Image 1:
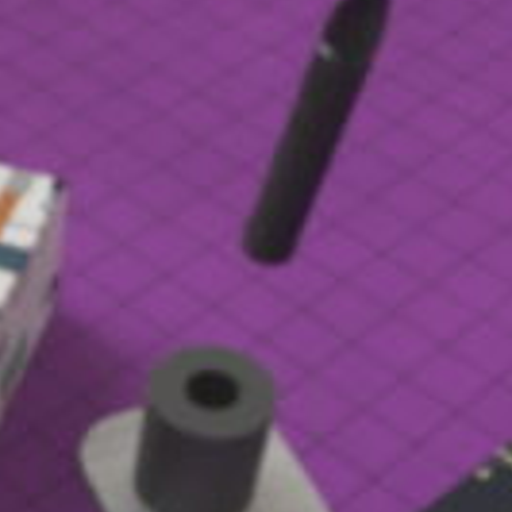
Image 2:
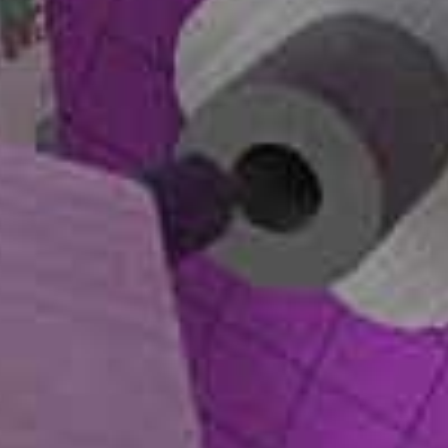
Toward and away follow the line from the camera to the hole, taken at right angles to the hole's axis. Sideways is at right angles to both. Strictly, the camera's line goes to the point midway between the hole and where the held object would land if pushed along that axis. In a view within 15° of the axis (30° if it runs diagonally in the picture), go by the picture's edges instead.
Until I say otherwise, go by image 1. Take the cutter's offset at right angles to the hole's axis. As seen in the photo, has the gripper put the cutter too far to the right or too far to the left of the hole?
It has put it too far to the right.
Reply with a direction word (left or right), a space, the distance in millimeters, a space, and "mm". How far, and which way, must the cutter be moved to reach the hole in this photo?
left 3.4 mm
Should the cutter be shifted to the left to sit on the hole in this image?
Yes
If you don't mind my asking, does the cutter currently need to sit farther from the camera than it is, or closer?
closer
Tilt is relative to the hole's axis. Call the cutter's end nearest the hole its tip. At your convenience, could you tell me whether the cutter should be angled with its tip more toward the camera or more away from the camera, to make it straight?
Away
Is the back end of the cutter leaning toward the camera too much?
No
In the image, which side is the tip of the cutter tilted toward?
Left
